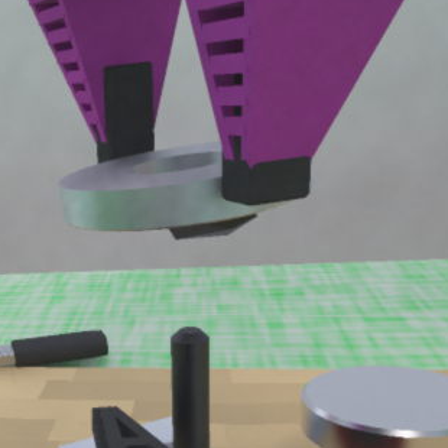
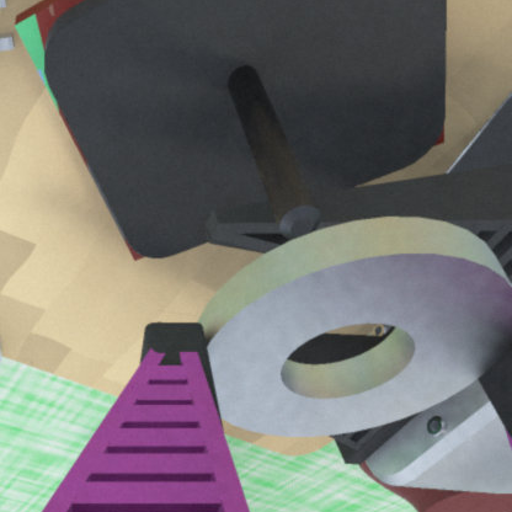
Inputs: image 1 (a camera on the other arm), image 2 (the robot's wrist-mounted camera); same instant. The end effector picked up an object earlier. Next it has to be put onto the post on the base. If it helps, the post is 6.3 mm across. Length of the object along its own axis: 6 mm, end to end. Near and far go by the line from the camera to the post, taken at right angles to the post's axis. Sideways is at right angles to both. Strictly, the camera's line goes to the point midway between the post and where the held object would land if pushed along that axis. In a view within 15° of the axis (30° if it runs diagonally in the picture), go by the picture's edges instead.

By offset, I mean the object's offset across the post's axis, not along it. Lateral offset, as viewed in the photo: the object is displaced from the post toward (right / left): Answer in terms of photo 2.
Left
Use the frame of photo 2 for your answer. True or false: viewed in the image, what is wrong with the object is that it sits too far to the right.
False
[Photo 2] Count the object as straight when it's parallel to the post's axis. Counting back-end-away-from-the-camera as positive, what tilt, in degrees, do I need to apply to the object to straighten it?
-3 degrees
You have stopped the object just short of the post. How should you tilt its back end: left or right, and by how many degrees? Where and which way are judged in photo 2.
Right, 3°
